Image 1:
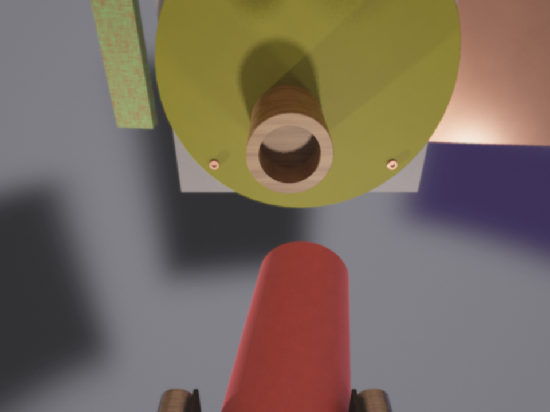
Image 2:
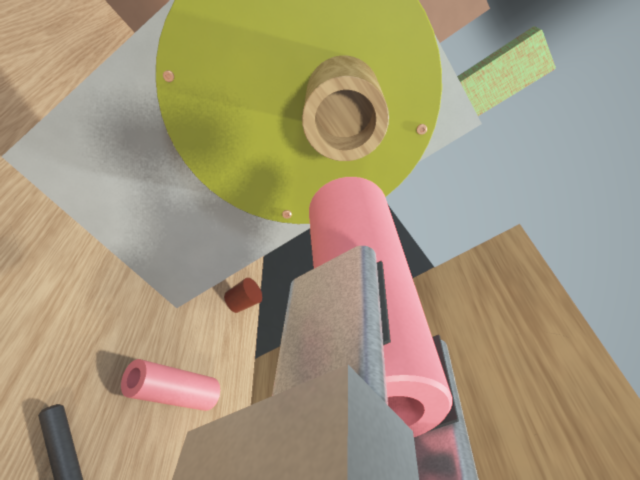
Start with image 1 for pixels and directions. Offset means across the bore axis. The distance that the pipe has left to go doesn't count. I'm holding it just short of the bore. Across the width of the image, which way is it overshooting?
To the right.
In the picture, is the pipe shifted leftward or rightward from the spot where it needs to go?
It's shifted rightward.
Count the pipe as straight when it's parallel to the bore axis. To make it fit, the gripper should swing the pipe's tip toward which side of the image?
Left
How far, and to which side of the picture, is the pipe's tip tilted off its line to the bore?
8° to the right
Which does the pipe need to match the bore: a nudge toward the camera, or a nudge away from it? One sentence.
It needs a nudge away from the camera.
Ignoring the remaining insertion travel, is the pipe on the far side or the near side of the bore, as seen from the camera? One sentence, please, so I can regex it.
It is on the near side.
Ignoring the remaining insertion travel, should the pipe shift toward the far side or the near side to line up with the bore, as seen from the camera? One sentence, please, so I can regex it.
It should shift toward the far side.
